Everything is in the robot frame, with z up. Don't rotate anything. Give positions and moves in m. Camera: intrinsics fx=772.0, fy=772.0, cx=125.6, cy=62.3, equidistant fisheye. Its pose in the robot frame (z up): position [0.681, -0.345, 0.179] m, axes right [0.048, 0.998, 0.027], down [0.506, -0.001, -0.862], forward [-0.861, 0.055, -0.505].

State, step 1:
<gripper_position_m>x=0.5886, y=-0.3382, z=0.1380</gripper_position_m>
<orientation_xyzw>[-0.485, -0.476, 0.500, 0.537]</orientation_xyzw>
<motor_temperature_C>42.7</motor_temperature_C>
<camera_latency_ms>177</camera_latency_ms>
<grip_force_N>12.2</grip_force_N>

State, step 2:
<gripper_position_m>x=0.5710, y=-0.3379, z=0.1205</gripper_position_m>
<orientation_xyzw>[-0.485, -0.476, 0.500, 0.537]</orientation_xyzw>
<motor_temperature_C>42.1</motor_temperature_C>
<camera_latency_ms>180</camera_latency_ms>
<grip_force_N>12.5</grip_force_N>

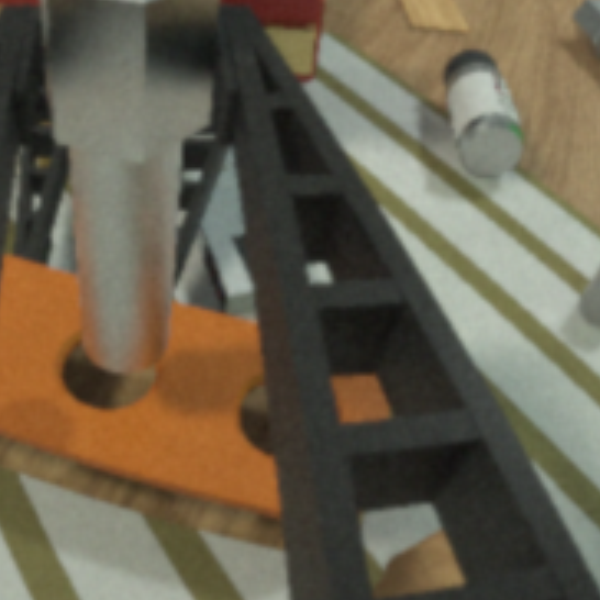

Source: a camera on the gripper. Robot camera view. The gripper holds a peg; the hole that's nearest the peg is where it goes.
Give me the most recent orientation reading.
[-0.485, -0.476, 0.500, 0.537]
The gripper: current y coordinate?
-0.3379 m
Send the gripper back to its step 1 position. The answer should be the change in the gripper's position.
x=0.0176, y=-0.0003, z=0.0175
